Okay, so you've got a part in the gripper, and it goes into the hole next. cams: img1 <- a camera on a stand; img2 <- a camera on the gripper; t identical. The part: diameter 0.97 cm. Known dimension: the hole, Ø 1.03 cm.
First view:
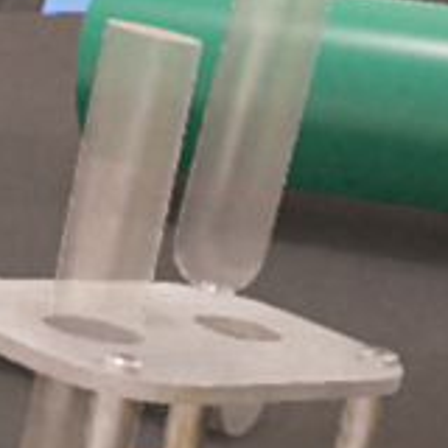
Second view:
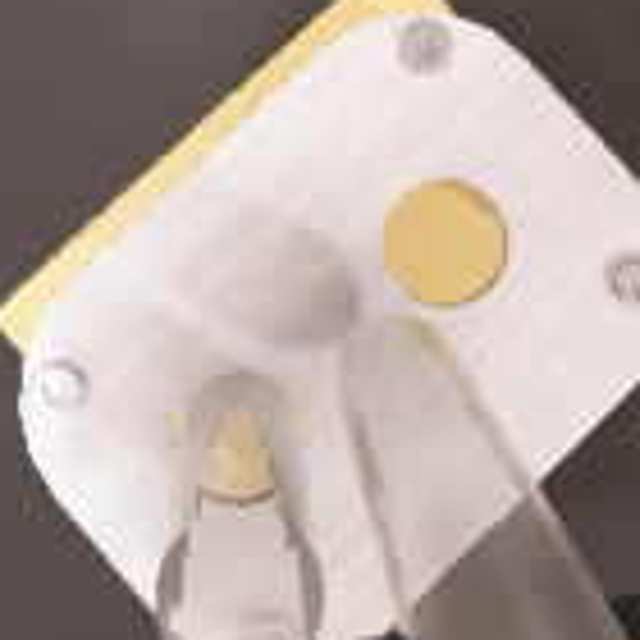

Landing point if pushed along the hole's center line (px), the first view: (198, 336)
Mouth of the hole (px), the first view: (238, 328)
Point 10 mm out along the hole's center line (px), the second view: (465, 262)
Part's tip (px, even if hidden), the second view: (391, 362)
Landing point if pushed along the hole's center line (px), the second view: (384, 347)
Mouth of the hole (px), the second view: (445, 242)
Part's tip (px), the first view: (208, 289)
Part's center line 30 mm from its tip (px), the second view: (465, 538)
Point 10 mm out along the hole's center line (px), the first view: (257, 241)
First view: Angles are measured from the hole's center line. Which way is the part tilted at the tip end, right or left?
Left
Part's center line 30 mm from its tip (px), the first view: (278, 14)
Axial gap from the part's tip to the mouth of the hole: 5.2 mm
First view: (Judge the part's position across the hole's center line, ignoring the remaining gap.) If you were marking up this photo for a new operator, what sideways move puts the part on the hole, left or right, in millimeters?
Right, 4.0 mm
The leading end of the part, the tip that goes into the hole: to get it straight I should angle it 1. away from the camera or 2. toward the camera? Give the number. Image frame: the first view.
2
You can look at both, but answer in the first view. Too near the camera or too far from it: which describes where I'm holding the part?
Too near the camera.
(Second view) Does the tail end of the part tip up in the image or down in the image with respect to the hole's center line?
Down
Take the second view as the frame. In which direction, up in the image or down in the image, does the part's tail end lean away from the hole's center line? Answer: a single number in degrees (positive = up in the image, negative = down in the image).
-5
